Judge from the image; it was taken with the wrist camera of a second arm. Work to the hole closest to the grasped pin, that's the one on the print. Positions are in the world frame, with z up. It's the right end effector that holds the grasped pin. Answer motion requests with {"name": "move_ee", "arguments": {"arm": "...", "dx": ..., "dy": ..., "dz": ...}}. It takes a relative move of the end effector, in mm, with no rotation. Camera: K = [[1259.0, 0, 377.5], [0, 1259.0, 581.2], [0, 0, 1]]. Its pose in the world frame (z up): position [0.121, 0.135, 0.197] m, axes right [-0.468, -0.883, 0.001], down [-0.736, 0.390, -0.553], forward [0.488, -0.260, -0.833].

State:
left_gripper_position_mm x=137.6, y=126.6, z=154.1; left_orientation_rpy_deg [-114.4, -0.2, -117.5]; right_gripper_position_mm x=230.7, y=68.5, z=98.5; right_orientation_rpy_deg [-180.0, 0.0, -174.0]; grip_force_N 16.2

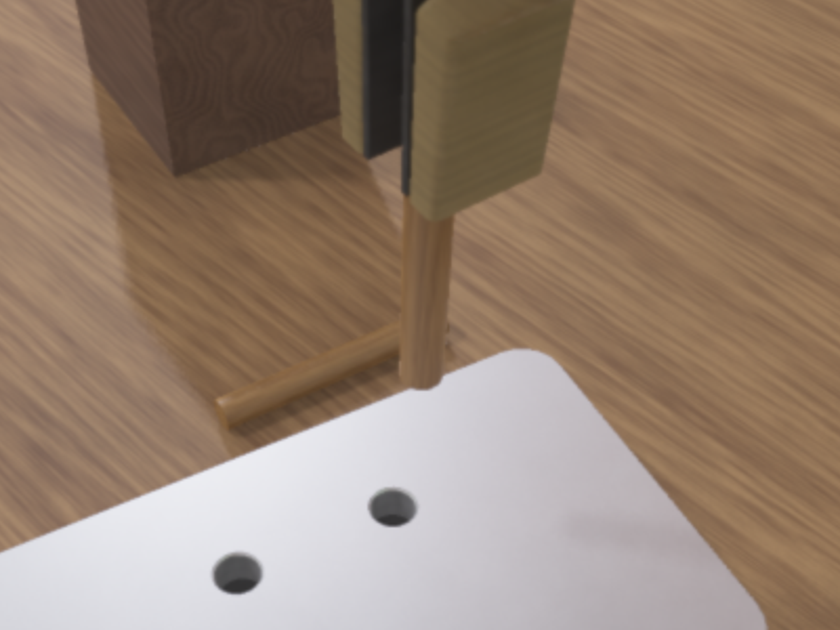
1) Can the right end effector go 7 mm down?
{"name": "move_ee", "arguments": {"arm": "right", "dx": 0.0, "dy": 0.0, "dz": -7.0}}
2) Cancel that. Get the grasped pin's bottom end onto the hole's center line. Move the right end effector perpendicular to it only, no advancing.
{"name": "move_ee", "arguments": {"arm": "right", "dx": 3.2, "dy": 2.7, "dz": 0.0}}
